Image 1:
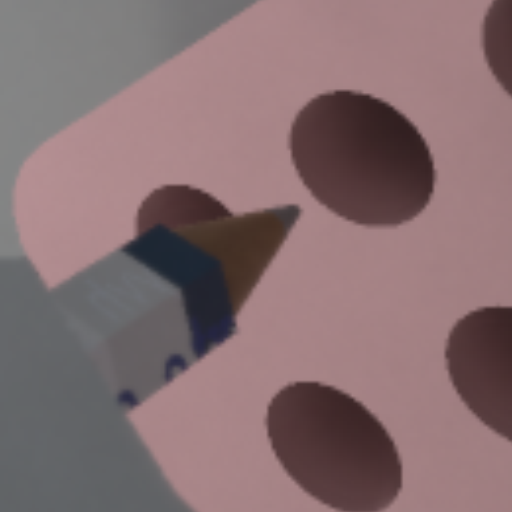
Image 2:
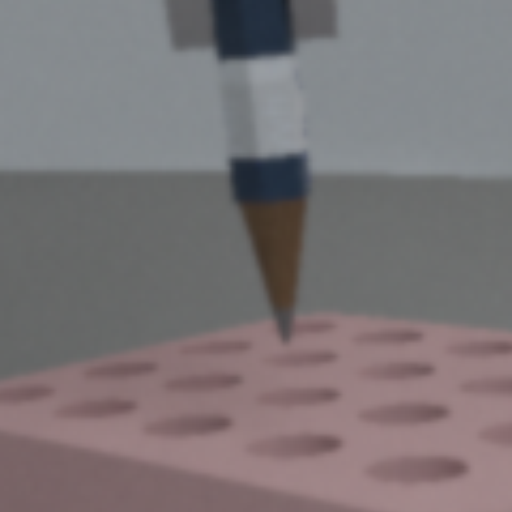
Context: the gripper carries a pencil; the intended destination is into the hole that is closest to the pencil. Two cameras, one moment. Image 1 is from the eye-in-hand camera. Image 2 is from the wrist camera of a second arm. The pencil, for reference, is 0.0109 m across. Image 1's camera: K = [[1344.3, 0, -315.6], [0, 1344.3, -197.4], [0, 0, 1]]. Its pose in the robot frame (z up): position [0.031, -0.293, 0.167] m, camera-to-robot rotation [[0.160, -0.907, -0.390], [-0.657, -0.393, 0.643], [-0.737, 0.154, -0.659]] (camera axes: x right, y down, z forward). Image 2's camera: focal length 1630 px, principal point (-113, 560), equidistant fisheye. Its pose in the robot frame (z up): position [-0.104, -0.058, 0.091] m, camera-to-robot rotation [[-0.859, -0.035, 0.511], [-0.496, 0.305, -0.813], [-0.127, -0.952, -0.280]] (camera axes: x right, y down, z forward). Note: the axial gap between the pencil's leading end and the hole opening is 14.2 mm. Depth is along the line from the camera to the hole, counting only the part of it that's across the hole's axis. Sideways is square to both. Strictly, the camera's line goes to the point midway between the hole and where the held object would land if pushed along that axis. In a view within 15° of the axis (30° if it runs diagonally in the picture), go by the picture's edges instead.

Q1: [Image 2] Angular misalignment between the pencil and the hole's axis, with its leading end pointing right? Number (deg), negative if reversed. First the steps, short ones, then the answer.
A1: Leading end at (286, 342)
30 mm back along its center line: (264, 119)
If it were straight, that would be at (266, 118)
The difference has a component of 2.2 px left
At about 7.62 px/mm, that's 2.2 / 7.62 = 0.3 mm
Its rear end leans asin(0.3 / 30) = 1° that way, so its leading end points right
Answer: 1
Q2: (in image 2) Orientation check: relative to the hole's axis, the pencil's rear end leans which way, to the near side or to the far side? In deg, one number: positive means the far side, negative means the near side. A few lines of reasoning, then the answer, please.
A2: If it were straight, the pencil would be seen about 80° from end-on
It's seen about 77° from end-on
Its rear end leans 80 - 77 = 3° to the near side, so its leading end points to the far side
Answer: -3
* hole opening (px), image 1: (359, 158)
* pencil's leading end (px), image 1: (295, 210)
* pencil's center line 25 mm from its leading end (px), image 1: (138, 314)
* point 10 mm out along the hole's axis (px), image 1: (315, 194)
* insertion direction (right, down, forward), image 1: [0.74, -0.15, 0.66]
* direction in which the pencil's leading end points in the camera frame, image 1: [0.77, -0.14, 0.62]
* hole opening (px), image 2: (294, 445)
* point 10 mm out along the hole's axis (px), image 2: (289, 373)
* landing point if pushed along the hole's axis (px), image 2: (293, 445)
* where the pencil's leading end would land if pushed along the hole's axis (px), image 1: (359, 158)
